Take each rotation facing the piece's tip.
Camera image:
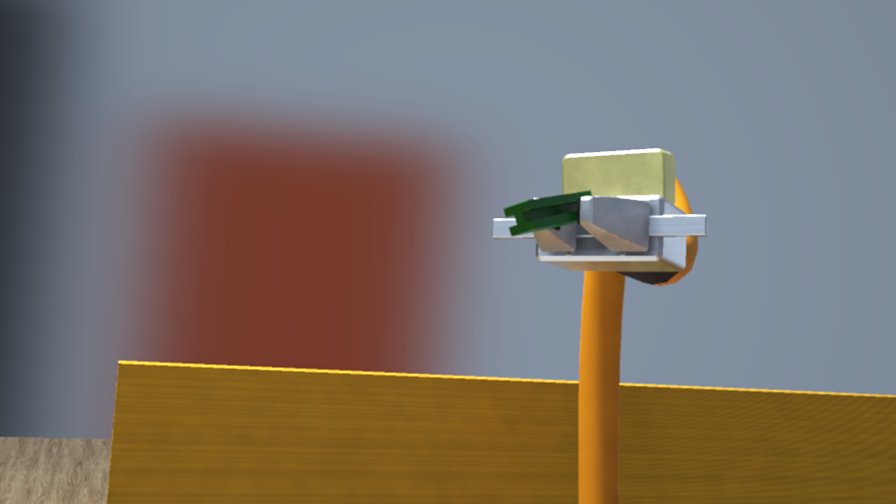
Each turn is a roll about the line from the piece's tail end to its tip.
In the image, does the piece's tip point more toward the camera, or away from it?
toward
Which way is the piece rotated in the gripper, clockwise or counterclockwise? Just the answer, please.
counterclockwise
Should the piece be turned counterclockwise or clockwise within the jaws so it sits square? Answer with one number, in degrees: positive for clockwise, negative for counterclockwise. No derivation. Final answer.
15
